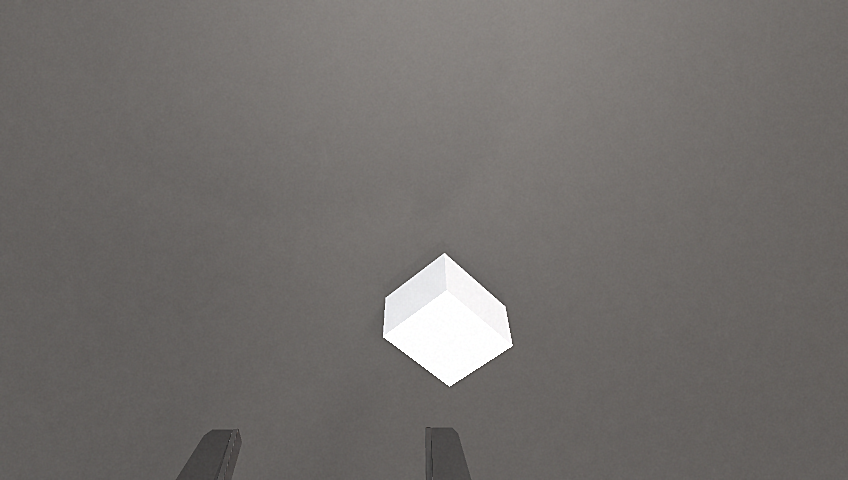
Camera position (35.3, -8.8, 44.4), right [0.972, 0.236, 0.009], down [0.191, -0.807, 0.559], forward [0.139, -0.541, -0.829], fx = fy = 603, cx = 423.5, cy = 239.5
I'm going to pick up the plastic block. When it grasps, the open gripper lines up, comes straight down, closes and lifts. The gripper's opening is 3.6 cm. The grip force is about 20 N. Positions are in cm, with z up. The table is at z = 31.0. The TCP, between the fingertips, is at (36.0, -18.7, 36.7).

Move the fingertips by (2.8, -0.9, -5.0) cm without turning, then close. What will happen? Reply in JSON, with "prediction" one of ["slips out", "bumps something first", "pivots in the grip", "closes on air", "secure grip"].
{"prediction": "secure grip"}

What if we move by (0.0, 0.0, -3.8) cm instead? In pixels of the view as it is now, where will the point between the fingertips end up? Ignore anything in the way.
(350, 306)

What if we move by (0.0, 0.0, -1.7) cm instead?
(342, 369)

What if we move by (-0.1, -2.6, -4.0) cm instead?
(331, 372)

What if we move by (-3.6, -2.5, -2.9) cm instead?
(186, 378)

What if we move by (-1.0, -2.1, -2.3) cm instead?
(292, 403)
